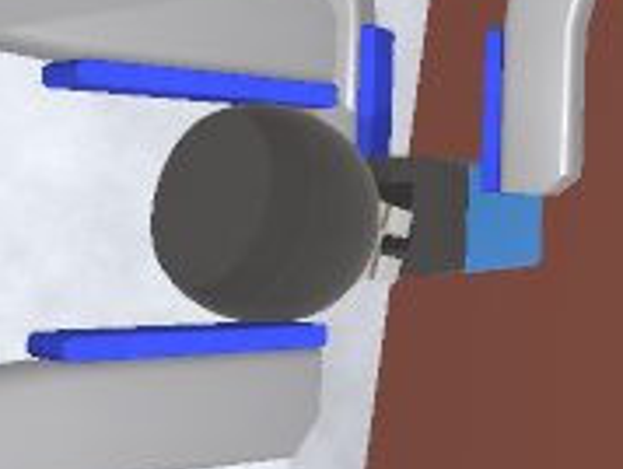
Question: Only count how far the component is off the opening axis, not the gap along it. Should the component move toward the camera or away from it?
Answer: away
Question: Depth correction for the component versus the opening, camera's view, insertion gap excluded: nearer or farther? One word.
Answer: farther
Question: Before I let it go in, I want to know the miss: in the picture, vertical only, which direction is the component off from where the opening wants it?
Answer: Down
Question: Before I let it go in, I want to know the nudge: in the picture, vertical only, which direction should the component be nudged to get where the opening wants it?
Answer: Up
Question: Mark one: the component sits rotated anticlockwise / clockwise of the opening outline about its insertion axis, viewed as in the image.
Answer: clockwise
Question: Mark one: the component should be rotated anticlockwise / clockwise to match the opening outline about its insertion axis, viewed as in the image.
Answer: anticlockwise
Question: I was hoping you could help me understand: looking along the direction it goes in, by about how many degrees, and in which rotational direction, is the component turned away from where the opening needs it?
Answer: 9° clockwise
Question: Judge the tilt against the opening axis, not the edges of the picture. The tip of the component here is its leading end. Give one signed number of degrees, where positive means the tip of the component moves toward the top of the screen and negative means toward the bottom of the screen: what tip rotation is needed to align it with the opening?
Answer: 7
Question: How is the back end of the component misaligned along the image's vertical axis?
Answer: Tilted up
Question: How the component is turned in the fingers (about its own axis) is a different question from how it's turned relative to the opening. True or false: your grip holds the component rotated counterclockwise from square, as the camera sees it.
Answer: False
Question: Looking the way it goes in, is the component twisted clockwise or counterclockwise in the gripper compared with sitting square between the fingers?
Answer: It's twisted clockwise in the gripper.
